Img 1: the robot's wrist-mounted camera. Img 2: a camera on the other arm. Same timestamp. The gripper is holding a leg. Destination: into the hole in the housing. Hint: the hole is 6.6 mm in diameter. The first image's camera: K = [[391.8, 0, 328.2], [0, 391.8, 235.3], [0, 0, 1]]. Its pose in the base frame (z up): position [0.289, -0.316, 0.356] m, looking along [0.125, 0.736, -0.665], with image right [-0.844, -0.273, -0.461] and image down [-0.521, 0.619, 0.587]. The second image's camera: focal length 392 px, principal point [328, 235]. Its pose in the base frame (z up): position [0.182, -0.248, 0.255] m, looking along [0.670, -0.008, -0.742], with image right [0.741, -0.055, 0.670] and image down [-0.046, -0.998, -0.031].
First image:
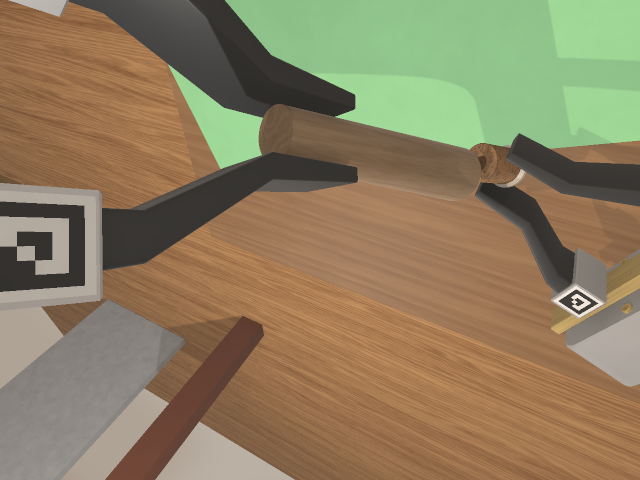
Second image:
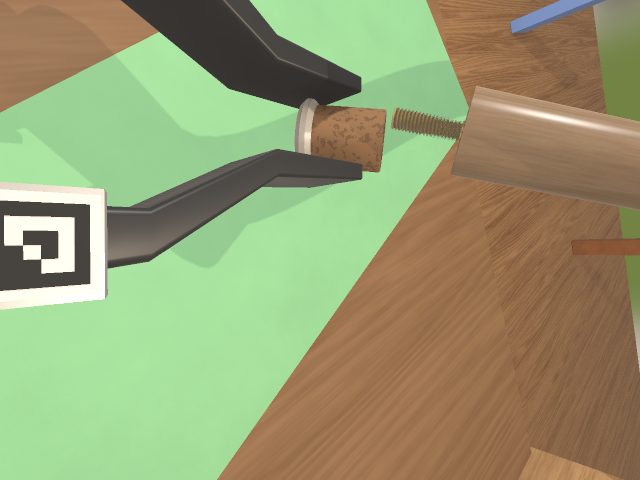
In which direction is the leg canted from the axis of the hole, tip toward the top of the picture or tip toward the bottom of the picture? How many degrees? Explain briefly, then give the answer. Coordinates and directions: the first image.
Tip at [475, 178]
50 mm back along its center line: [413, 164]
If it were straight, that would be at [394, 170]
The difference has a component of 7.9 px toward the top of the picture
At about 2.66 px/mm, that's 7.9 / 2.66 = 3.0 mm
Its back end leans asin(3.0 / 50) = 3° that way, so its tip points toward the bottom of the picture
=> Down, 3°
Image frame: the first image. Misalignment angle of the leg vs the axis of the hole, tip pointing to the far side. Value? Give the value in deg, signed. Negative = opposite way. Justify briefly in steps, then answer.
Tip at [475, 178]
50 mm back along its center line: [413, 164]
If it were straight, that would be at [394, 170]
The difference has a component of 16.5 px to the near side
At about 1.8 px/mm, that's 16.5 / 1.8 = 9.2 mm
Its back end leans asin(9.2 / 50) = 11° that way, so its tip points to the far side
=> +11
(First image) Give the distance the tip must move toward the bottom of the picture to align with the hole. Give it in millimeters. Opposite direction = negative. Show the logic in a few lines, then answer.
Tip at [475, 178], hole at [479, 162]
Gap along the axis ≈ 2.2 mm
Pushed straight in, it lands at [478, 179]
Its miss has a component of 16.8 px toward the bottom of the picture
Scale that way ≈ 2.2 px/mm
Offset = 16.8 / 2.2 = 7.6 mm
=> -7.6
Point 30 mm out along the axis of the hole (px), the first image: [434, 155]
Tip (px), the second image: [393, 118]
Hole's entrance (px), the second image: [383, 141]
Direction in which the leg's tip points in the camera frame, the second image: [-0.93, -0.27, 0.24]
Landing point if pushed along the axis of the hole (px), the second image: [385, 117]
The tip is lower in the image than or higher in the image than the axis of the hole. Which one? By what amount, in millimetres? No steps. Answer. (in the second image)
Higher, 6.6 mm
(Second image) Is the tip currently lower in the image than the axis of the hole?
No
